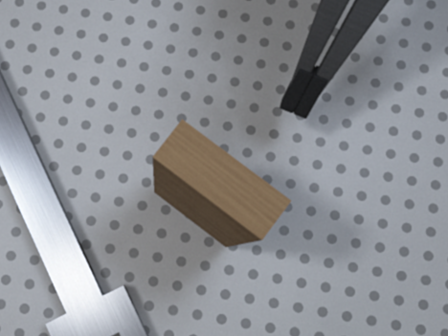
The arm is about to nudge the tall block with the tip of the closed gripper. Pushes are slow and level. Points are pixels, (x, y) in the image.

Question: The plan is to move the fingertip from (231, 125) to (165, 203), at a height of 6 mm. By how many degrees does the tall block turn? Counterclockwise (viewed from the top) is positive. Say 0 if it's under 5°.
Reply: 46
